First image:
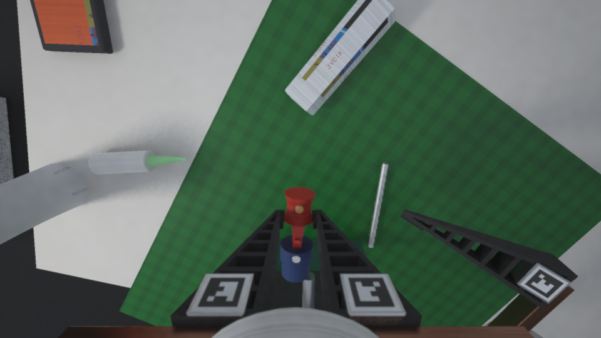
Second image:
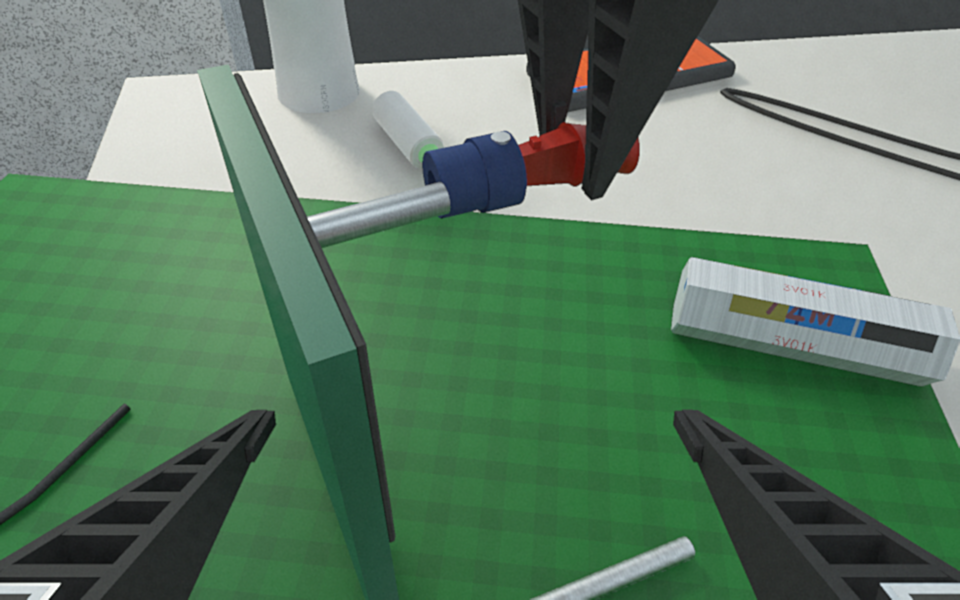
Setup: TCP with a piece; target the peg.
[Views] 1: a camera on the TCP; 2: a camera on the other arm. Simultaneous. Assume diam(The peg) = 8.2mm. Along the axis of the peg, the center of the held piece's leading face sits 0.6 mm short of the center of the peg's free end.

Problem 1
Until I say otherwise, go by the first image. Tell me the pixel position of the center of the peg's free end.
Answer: (308, 276)
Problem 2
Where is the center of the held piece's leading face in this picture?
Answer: (295, 272)
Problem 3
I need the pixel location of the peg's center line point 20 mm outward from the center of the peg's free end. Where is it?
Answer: (309, 250)
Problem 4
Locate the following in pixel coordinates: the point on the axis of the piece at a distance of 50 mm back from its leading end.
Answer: (299, 206)
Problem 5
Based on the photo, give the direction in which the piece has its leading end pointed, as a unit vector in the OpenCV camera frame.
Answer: [-0.06, 0.95, 0.32]
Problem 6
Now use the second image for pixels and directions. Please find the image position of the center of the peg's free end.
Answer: (443, 197)
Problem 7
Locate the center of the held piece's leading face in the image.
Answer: (432, 185)
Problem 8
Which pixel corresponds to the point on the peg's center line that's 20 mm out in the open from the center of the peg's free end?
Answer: (512, 179)
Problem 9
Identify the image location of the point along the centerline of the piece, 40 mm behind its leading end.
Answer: (565, 155)
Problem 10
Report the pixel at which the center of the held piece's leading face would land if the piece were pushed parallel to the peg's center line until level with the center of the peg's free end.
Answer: (430, 186)
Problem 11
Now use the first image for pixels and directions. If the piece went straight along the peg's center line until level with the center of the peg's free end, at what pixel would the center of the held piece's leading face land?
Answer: (295, 273)
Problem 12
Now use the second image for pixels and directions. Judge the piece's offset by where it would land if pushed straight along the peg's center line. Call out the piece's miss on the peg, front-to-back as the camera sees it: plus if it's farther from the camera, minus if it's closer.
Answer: +9 mm
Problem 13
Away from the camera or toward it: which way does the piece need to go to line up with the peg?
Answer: toward
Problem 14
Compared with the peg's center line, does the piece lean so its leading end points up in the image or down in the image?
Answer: Up
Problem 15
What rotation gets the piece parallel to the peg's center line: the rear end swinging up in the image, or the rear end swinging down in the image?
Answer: Up
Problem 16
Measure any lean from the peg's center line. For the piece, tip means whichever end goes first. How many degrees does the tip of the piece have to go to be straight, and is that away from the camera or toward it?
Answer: 2°, toward the camera
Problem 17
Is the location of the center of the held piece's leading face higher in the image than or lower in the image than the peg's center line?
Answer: Higher
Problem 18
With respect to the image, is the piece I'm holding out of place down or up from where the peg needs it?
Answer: up
